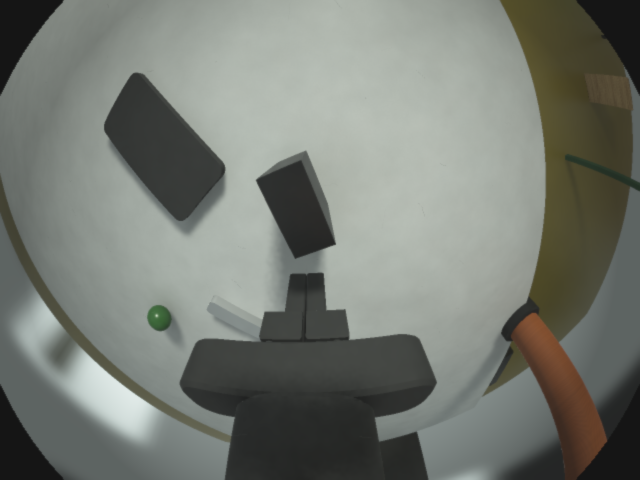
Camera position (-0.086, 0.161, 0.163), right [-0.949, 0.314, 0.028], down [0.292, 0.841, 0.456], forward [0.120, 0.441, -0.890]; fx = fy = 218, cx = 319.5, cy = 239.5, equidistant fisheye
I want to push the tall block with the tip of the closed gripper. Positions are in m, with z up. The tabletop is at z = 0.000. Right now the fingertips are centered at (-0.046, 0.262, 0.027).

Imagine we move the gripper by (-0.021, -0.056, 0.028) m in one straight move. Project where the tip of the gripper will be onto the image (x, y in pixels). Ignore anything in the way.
(307, 230)

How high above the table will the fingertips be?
0.055 m

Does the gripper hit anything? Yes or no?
Yes
